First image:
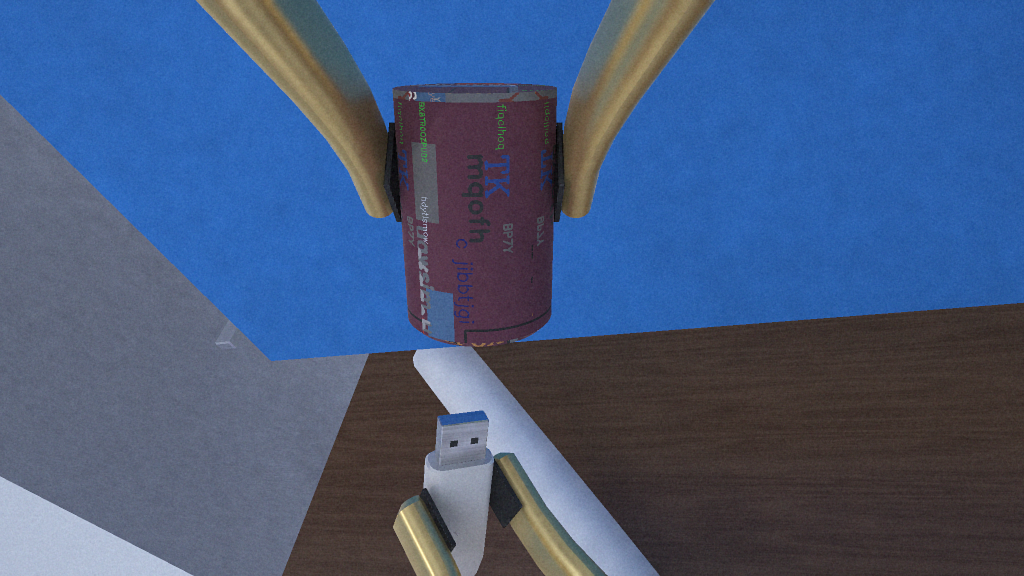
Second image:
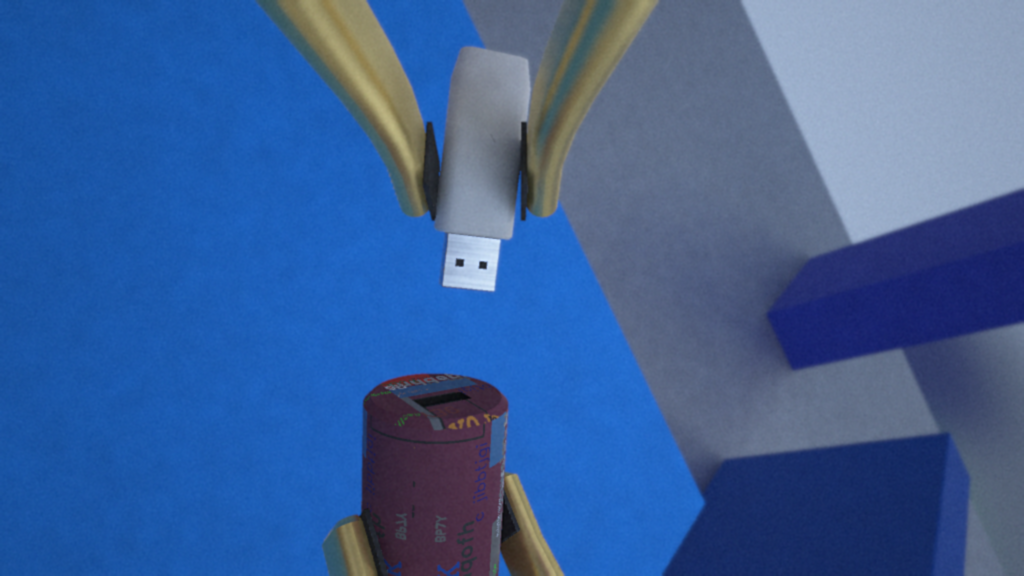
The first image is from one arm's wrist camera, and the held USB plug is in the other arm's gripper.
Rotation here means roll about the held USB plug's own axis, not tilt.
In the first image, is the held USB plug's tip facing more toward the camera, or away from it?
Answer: Toward
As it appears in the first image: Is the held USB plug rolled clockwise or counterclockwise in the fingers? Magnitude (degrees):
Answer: Clockwise, 16°
